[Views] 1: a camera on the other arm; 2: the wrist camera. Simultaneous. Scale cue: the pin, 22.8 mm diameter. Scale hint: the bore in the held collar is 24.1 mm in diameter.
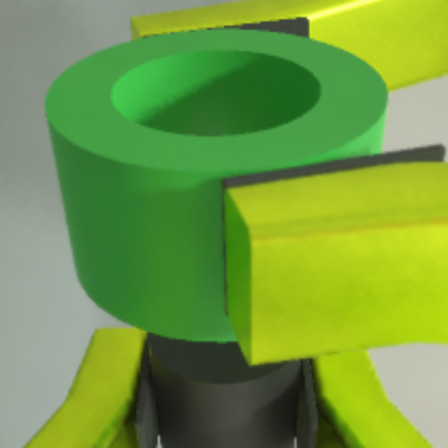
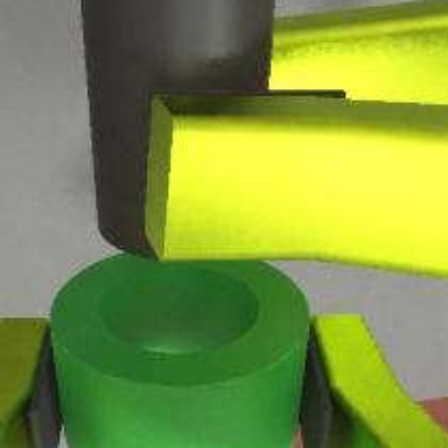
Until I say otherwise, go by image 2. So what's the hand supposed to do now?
It's lined up and straight, so push it straight on.
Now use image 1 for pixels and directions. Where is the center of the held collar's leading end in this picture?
(221, 249)
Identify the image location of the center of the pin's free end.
(224, 330)
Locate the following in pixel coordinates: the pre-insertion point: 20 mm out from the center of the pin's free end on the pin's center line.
(221, 211)
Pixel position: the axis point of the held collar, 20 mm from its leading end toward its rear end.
(216, 104)
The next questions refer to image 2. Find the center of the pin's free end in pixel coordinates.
(179, 220)
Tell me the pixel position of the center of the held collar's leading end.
(179, 306)
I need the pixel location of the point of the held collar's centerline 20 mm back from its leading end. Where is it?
(180, 406)
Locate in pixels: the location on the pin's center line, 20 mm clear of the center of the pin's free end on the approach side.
(180, 337)
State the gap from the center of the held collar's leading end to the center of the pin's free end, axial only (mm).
14 mm
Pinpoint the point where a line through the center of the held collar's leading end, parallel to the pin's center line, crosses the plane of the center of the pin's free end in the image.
(178, 220)
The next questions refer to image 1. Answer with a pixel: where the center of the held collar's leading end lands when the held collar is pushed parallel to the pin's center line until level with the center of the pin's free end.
(223, 330)
